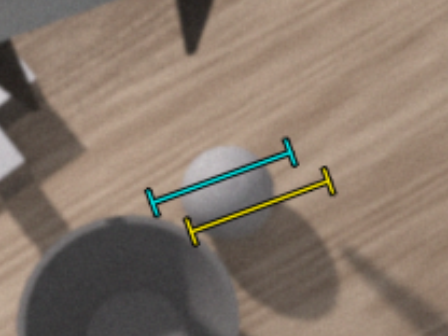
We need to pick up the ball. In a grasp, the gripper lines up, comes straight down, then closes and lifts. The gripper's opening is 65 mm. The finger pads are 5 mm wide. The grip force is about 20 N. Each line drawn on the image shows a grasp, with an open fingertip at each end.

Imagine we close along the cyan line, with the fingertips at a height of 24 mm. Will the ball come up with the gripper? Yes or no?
Yes
